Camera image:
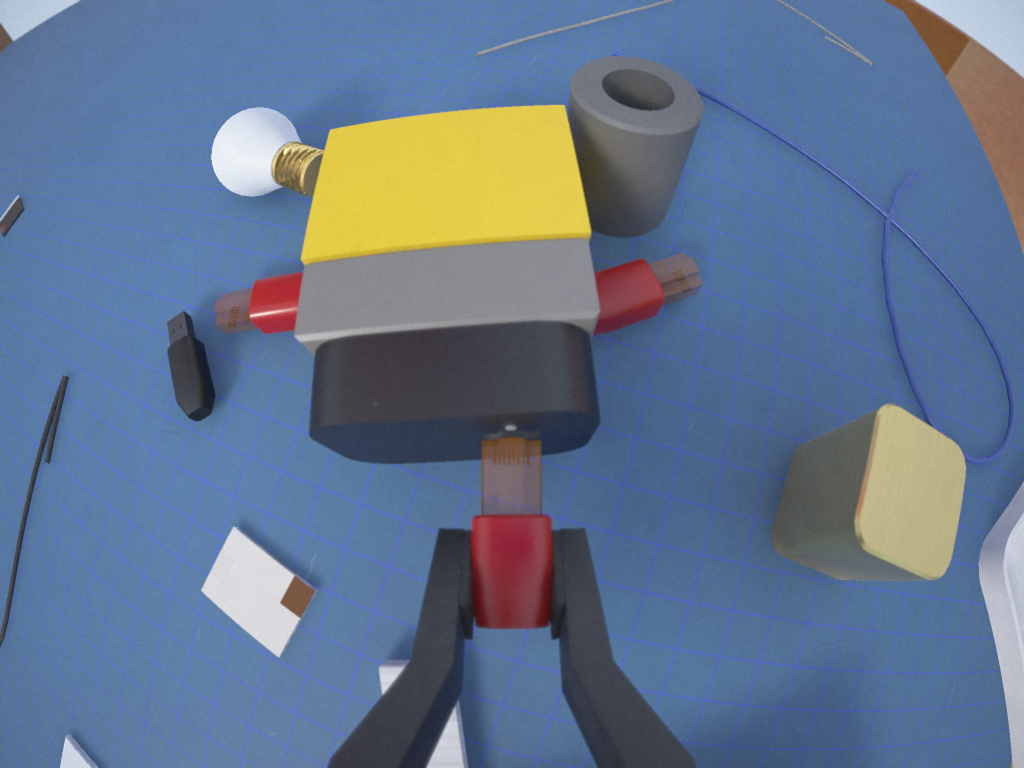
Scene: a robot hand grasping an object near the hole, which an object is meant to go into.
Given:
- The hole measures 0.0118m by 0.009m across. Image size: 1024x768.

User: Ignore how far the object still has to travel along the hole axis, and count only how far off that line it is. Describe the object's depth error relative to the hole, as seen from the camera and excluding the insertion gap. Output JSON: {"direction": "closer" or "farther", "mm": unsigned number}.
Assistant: {"direction": "closer", "mm": 3.8}
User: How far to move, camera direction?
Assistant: 3.8 mm away from the camera.
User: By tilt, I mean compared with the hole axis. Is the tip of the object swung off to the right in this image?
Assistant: Yes.
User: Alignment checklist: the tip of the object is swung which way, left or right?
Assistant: right
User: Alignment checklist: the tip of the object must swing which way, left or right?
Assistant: left
